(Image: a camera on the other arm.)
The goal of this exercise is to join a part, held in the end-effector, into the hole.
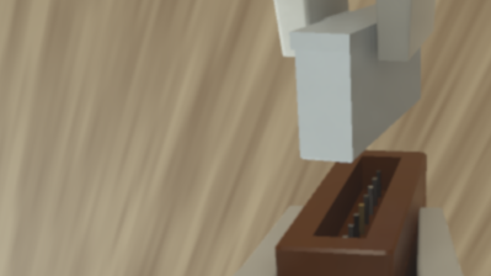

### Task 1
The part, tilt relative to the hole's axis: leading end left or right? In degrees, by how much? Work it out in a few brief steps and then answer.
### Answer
Leading end at (369, 125)
10 mm back along its center line: (368, 55)
If it were straight, that would be at (368, 55)
The difference has a component of 0.0 px right
At about 7.2 px/mm, that's 0.0 / 7.2 = 0.0 mm
Its tail end leans asin(0.0 / 10) = 0° that way
=> 0°
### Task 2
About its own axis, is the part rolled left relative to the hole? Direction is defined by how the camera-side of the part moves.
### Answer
yes
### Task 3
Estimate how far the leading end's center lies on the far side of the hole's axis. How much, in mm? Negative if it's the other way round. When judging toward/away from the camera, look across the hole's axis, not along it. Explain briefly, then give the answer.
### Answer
Leading end at (369, 125), hole at (363, 190)
Gap along the axis ≈ 10.5 mm
Pushed straight in, it lands at (370, 194)
Its miss has a component of 4.2 px towards the camera
Scale that way ≈ 2.19 px/mm
Offset = 4.2 / 2.19 = 1.9 mm
=> -1.9
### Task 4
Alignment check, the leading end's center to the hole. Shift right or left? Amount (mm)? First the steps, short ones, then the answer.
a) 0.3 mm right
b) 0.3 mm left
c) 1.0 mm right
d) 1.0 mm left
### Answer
Leading end at (369, 125), hole at (363, 190)
Gap along the axis ≈ 10.5 mm
Pushed straight in, it lands at (370, 194)
Its miss has a component of 6.9 px right
Scale that way ≈ 6.69 px/mm
Offset = 6.9 / 6.69 = 1.0 mm
=> d
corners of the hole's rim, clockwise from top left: (361, 155), (401, 157), (365, 238), (312, 236)
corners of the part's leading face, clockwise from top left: (300, 159), (381, 98), (420, 100), (352, 163)
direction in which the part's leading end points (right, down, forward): [-0.01, 0.94, 0.35]
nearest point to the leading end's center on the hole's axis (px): (362, 122)
